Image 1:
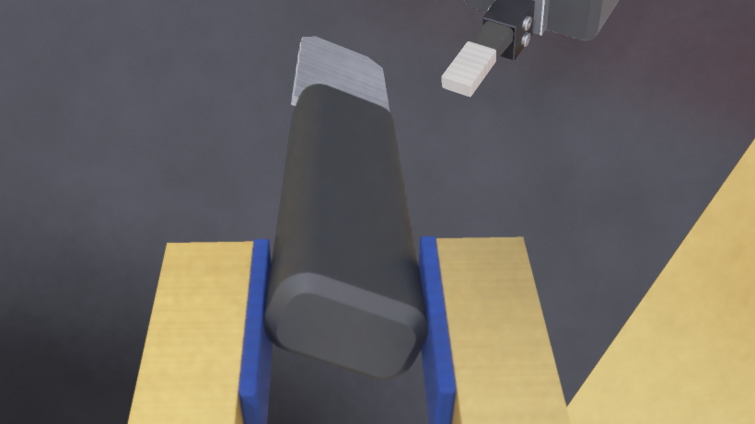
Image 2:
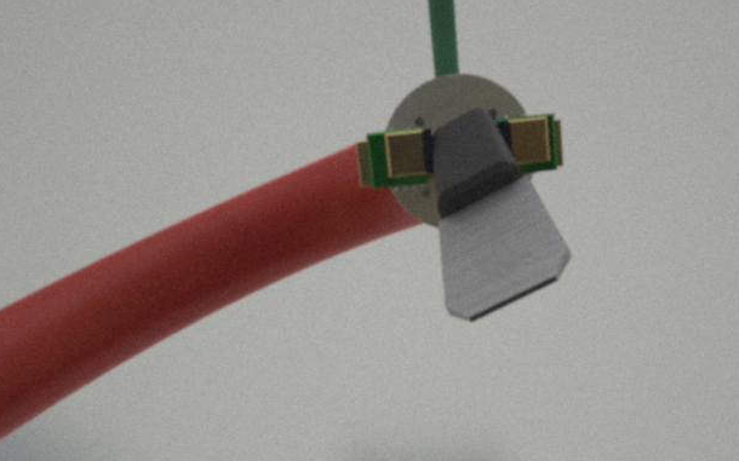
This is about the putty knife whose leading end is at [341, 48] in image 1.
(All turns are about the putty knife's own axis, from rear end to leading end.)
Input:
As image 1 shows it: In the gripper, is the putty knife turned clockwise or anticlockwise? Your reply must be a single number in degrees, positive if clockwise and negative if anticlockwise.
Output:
23

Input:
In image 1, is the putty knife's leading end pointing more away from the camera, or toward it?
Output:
away
